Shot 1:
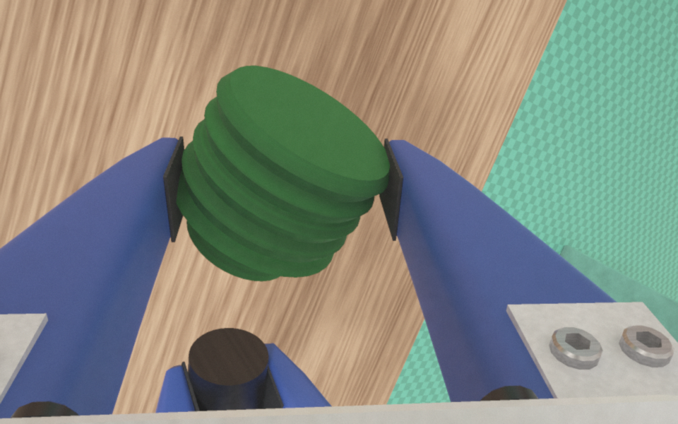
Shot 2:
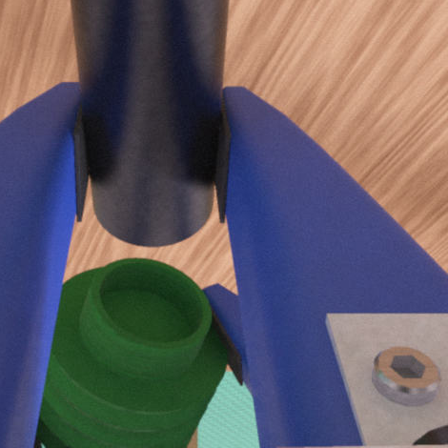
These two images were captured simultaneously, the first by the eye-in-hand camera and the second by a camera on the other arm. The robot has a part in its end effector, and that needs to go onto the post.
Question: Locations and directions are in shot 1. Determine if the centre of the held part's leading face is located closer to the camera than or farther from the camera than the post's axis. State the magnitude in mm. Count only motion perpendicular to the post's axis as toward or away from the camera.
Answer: Farther, 1.6 mm
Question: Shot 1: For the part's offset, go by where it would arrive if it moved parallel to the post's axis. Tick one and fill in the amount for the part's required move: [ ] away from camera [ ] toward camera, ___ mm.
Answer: Toward camera, 1.6 mm
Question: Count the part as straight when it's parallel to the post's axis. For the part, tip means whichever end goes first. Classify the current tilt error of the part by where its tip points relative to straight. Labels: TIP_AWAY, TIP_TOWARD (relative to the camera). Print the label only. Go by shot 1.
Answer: TIP_AWAY
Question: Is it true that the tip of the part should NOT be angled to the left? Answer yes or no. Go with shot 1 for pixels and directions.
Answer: yes
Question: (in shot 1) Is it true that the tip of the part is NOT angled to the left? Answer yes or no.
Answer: no
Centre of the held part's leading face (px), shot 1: (239, 239)
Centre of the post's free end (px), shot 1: (229, 354)
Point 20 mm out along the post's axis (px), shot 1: (235, 291)
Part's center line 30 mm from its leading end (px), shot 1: (305, 134)
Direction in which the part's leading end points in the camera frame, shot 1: [-0.52, 0.72, 0.46]
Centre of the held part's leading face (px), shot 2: (152, 300)
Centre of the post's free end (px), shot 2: (153, 198)
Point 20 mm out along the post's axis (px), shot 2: (154, 268)
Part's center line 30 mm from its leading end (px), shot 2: (113, 397)
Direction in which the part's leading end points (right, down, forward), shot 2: [0.33, -0.79, -0.51]
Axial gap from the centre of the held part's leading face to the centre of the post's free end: 33.4 mm
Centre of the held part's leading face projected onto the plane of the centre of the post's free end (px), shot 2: (150, 191)
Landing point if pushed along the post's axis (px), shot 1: (229, 350)
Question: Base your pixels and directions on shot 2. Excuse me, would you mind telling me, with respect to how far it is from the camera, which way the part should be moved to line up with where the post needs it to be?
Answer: Nearer the camera
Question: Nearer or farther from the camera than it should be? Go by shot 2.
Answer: farther
